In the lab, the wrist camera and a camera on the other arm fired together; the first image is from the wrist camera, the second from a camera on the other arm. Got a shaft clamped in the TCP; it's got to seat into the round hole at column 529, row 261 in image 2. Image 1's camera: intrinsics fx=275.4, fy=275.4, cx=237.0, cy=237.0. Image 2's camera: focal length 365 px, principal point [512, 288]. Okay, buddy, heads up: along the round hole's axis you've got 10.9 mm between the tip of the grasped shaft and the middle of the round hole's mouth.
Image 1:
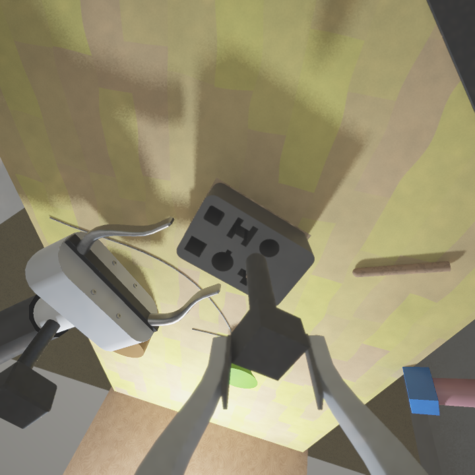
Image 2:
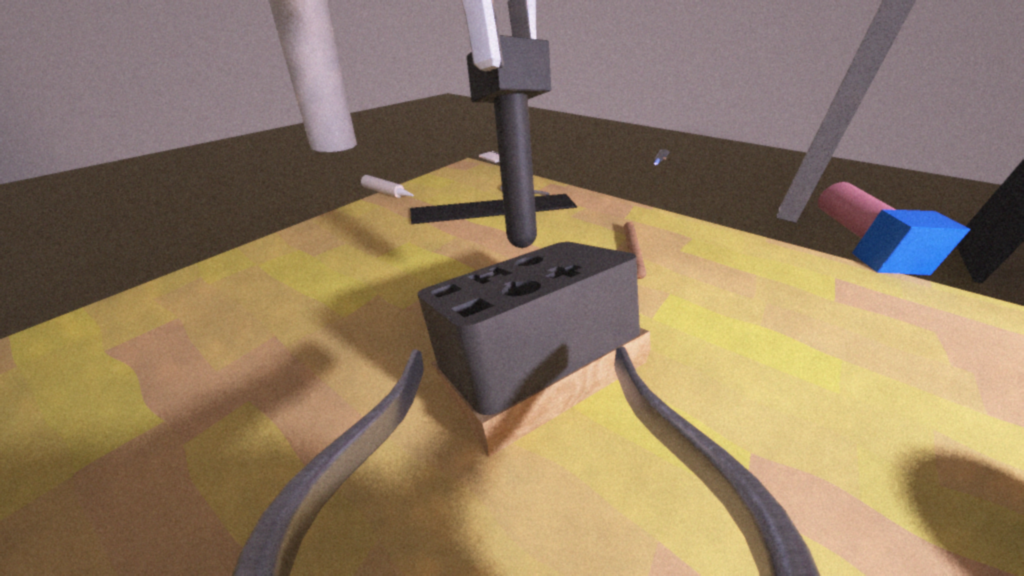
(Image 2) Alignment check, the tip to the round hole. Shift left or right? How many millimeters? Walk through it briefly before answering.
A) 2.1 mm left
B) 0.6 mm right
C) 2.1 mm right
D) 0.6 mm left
Tip at [522, 247], round hole at [529, 261]
Gap along the axis ≈ 10.9 mm
Pushed straight in, it lands at [526, 267]
Its miss has a component of 3.9 px left
Scale that way ≈ 1.89 px/mm
Offset = 3.9 / 1.89 = 2.1 mm
=> C
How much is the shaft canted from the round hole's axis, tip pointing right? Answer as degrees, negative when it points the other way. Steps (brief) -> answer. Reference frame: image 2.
Tip at [522, 247]
50 mm back along its center line: [514, 141]
If it were straight, that would be at [505, 142]
The difference has a component of 8.6 px right
At about 2.18 px/mm, that's 8.6 / 2.18 = 3.9 mm
Its rear end leans asin(3.9 / 50) = 4° that way, so its tip points left
=> -4
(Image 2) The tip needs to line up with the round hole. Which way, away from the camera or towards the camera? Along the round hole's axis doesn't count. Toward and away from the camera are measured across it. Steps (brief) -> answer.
Image 2: tip at [522, 247], round hole at [529, 261]
Image 1: tip at [255, 258], round hole at [269, 248]
Let g be the gap along the axis, d the offset away from image 2's camera, and s the offset to the right in image 2
s ≈ -2.0 mm
In image 2 it looks 7.2 mm out along the axis: 0.96 g + 0.29 d = 7.2
In image 1 it looks -10.9 mm across the axis (right is positive): 0.93 d + 0.36 s = -10.9
Solving: g = 10.8 mm, d = -10.9 mm
=> away
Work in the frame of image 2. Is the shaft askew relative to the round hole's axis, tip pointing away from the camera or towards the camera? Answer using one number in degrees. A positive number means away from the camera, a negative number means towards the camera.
-3
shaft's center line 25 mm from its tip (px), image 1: [258, 277]
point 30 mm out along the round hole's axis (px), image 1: [270, 267]
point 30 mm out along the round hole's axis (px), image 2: [520, 206]
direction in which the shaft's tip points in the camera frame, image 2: [0.09, 0.95, 0.30]
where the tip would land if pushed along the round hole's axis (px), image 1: [255, 251]
